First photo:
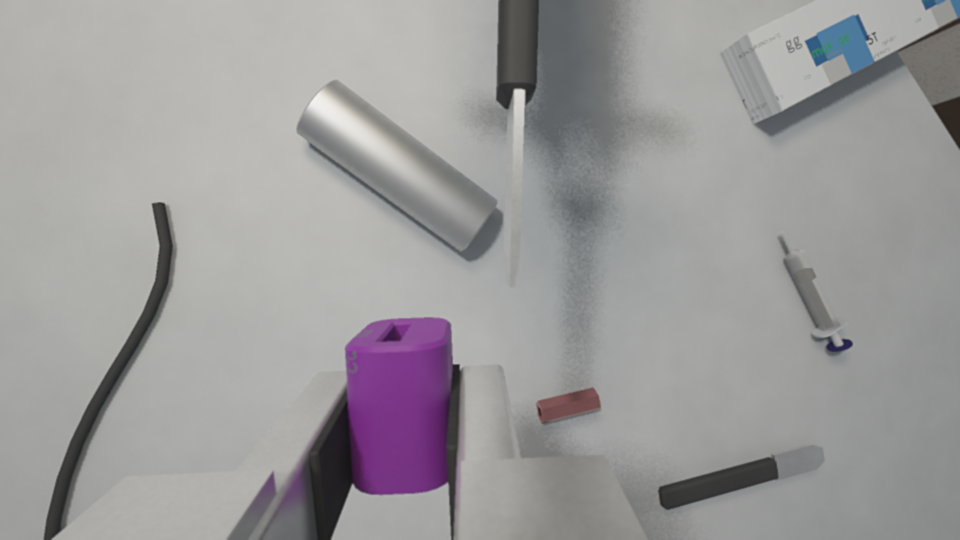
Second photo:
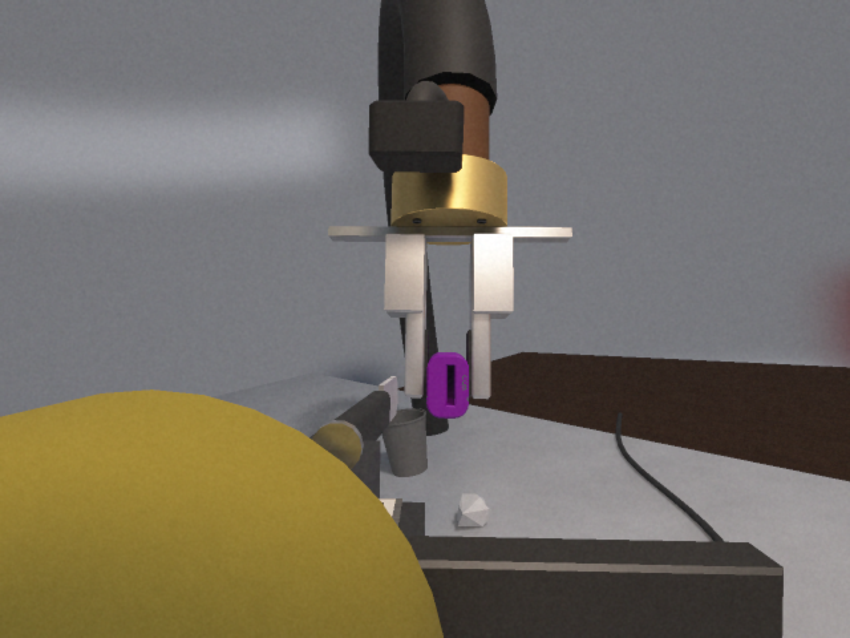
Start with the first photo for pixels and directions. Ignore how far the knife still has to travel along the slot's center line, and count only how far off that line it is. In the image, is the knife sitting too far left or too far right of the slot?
Right
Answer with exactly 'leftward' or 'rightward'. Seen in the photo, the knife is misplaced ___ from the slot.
rightward
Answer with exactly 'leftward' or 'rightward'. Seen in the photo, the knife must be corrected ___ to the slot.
leftward
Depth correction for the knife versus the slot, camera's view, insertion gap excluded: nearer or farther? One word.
nearer
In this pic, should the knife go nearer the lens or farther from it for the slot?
Nearer
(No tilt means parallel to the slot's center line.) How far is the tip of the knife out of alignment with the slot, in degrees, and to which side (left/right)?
3 degrees, left
